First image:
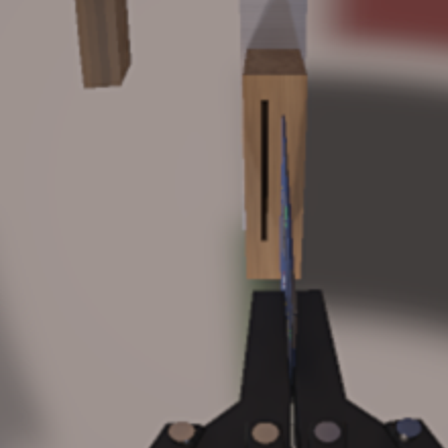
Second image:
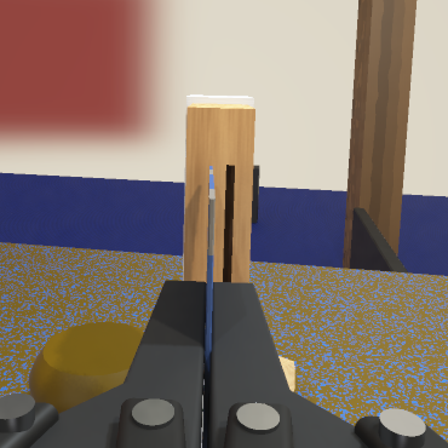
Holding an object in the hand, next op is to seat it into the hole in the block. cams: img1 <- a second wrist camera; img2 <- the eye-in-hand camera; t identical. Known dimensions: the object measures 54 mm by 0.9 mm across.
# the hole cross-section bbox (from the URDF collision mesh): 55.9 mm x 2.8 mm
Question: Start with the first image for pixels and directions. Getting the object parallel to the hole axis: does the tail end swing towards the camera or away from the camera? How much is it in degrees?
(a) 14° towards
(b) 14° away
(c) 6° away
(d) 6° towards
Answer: d
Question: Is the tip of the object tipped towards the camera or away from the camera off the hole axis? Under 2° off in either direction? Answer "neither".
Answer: Towards
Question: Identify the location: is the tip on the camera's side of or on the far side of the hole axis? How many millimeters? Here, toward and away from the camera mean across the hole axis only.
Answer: Far side, 1.4 mm
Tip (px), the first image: (282, 185)
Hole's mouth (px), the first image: (264, 175)
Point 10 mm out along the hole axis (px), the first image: (264, 188)
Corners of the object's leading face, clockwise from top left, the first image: (282, 118), (285, 118), (282, 243), (279, 243)
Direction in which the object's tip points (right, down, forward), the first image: [0.01, -0.54, 0.84]
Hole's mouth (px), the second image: (227, 250)
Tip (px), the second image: (208, 251)
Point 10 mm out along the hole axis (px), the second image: (228, 260)
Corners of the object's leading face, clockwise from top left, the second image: (209, 170), (212, 170), (207, 332), (205, 332)
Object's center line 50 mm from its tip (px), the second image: (208, 303)
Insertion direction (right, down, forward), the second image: [0.03, -0.12, 0.99]
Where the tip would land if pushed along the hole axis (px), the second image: (208, 246)
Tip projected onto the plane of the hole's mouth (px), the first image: (281, 178)
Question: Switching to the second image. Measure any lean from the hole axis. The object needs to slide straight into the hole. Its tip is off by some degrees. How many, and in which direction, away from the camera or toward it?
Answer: 6 degrees, away from the camera.
